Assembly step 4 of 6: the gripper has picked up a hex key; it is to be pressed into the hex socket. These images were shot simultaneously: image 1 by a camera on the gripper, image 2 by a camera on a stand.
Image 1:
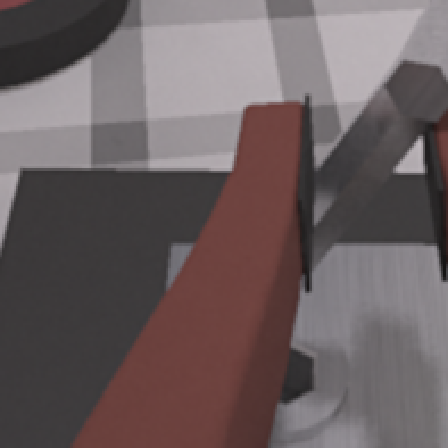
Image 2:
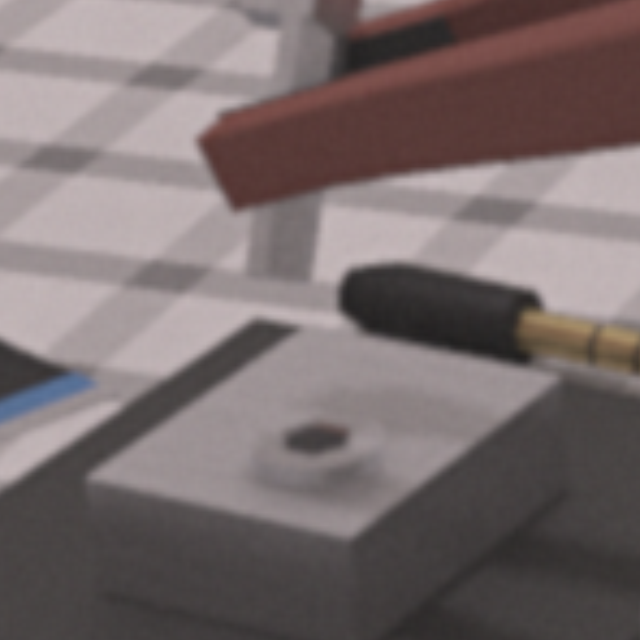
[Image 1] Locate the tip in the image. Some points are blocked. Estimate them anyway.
(289, 251)

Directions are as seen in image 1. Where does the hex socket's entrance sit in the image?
(286, 371)

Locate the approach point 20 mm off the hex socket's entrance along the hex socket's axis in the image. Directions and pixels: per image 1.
(293, 280)

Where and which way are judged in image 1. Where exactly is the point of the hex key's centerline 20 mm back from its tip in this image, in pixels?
(365, 152)

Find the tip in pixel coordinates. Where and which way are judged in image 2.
(277, 280)

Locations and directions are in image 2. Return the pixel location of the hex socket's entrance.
(315, 438)

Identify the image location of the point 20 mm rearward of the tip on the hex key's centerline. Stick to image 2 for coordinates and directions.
(300, 119)

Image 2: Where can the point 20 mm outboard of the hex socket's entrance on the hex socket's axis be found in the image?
(304, 292)

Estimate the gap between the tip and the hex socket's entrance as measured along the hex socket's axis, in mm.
21.3

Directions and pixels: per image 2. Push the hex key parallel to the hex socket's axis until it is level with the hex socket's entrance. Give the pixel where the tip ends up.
(289, 435)

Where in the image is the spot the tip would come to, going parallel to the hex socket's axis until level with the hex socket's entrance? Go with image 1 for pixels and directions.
(281, 348)

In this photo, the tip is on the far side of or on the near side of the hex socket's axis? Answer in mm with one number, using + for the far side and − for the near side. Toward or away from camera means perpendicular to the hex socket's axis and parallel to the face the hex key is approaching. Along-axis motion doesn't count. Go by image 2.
1.4

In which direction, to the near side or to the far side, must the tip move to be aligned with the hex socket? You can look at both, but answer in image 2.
near side

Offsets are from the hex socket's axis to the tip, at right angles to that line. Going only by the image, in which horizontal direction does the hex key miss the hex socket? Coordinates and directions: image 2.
Leftward

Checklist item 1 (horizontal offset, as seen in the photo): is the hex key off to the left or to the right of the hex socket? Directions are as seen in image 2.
Left

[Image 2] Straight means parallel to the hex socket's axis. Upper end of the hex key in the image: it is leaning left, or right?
right

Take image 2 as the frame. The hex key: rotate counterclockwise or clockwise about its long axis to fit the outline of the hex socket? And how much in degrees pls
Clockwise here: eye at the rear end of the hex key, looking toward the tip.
22° counterclockwise

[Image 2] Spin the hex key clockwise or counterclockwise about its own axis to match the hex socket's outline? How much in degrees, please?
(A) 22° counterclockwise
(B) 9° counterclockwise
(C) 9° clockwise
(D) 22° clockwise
A

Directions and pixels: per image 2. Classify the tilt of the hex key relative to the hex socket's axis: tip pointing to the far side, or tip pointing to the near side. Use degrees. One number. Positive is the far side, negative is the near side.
-22

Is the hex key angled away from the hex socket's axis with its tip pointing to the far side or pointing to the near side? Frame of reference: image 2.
near side

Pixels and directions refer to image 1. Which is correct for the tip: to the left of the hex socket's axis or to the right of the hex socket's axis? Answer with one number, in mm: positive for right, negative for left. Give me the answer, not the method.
-0.9

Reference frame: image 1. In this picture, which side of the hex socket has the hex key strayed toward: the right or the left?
It has strayed toward the left.
